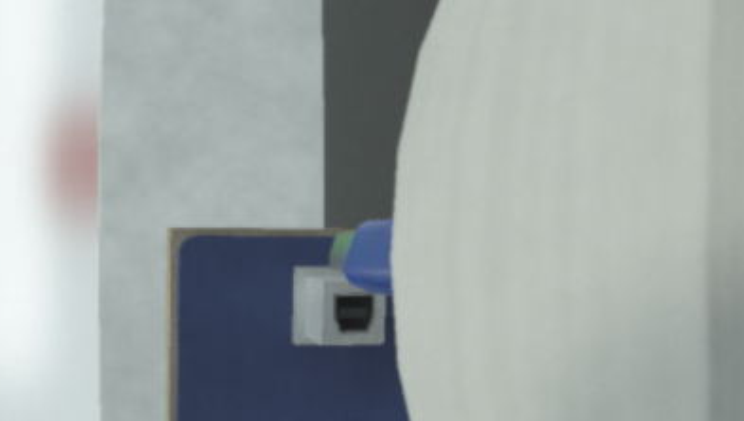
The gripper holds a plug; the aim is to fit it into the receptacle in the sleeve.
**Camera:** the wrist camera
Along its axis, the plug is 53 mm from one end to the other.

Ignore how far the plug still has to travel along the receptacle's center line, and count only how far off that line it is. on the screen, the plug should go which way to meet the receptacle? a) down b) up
a
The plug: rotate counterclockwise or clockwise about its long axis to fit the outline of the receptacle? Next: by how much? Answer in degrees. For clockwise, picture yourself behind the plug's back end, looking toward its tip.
22° counterclockwise
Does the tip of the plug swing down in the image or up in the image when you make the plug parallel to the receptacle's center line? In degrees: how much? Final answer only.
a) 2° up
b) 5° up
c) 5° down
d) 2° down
b
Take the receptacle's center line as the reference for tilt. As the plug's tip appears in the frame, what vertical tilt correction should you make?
Tip tilted up
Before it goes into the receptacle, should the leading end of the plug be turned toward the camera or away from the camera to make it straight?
away
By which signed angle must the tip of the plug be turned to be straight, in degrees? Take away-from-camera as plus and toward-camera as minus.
+2°
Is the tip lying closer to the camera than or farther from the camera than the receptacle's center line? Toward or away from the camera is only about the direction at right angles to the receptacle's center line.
closer
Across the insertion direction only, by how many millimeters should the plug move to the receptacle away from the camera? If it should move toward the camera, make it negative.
+9.4 mm
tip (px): (347, 257)
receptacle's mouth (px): (354, 313)
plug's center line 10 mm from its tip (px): (368, 257)
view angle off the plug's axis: 23°
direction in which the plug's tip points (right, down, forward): [-0.26, 0.00, 0.97]
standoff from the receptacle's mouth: 11.5 mm
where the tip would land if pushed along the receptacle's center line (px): (329, 254)
